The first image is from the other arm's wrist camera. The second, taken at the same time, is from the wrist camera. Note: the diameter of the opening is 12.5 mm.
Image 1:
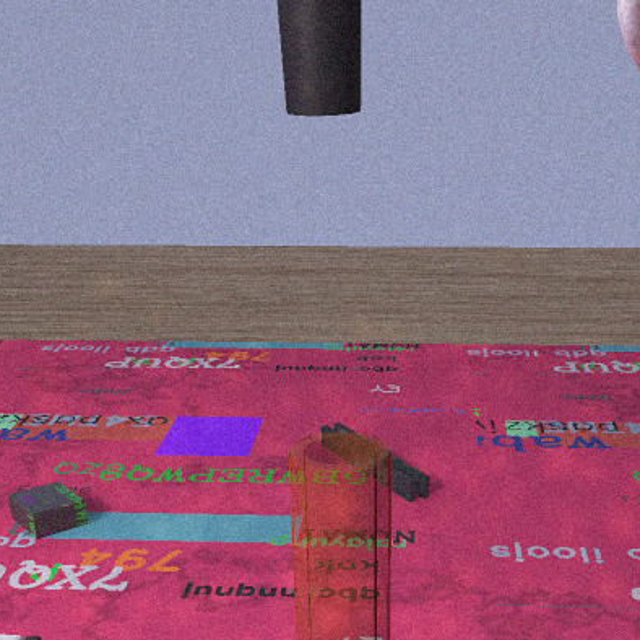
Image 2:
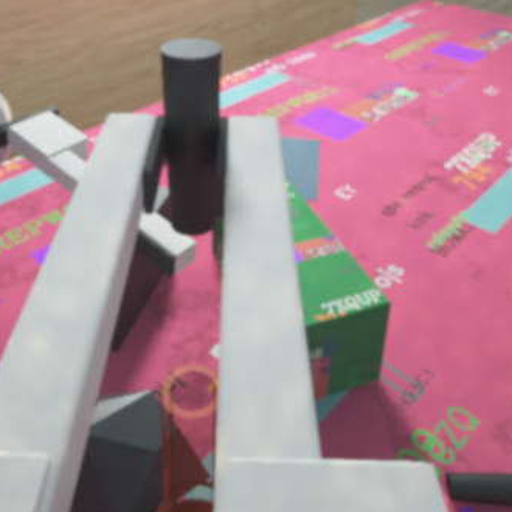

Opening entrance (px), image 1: [340, 450]
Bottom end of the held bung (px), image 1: [323, 111]
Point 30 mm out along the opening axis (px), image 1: [337, 270]
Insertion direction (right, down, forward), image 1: [0.01, 0.88, 0.48]
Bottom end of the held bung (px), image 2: [193, 222]
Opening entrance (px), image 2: [192, 390]
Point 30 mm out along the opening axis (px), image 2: [192, 303]
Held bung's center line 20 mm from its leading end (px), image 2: [192, 148]
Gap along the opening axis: 52.9 mm
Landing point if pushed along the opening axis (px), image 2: [193, 384]
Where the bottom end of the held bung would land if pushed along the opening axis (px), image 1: [331, 452]
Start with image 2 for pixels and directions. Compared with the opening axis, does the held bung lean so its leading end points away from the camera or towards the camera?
Towards
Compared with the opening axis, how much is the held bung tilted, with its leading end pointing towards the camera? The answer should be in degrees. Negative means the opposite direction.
2
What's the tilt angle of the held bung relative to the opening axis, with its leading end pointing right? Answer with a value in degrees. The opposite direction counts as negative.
0
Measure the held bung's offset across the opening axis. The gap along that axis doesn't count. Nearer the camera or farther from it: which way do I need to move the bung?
Nearer the camera.
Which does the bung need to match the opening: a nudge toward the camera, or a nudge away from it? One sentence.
It needs a nudge toward the camera.
